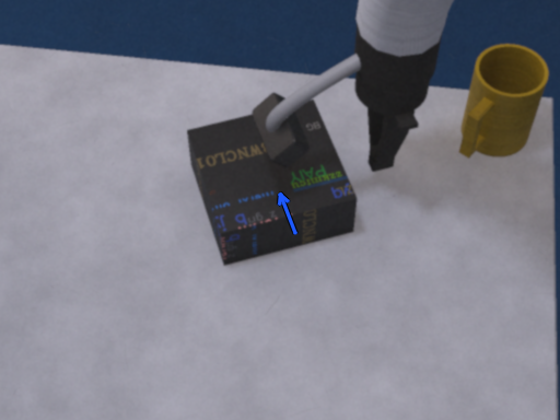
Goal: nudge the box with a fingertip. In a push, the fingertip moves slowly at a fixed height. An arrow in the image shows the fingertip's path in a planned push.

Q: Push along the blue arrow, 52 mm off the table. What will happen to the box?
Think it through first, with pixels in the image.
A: The push goes from (295, 232) to (280, 194).
In the image, it goes mostly up.
The center of mass is at (269, 180). Projected to the push's height, it's at (269, 165).
The push's line passes through the center of mass.
Pushing up, through the center of mass, slides it with almost no turn.
Answer: It slides along with almost no turn.
